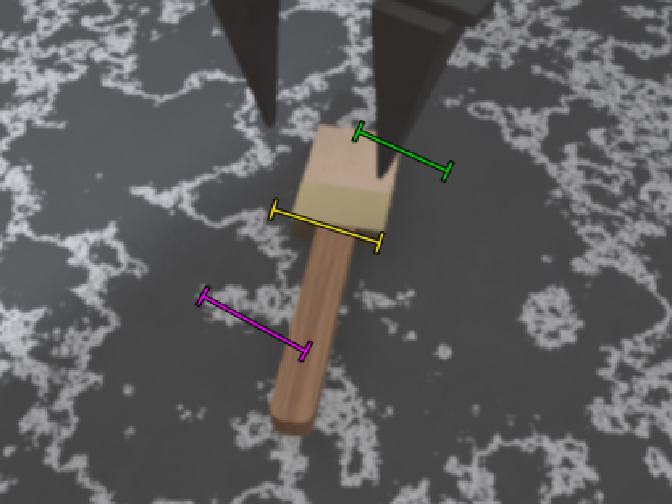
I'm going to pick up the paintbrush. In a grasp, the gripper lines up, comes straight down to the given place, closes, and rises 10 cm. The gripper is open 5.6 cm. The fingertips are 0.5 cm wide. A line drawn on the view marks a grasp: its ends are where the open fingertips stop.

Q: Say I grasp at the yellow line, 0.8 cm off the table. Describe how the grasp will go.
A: It's held firmly, and lifts cleanly.
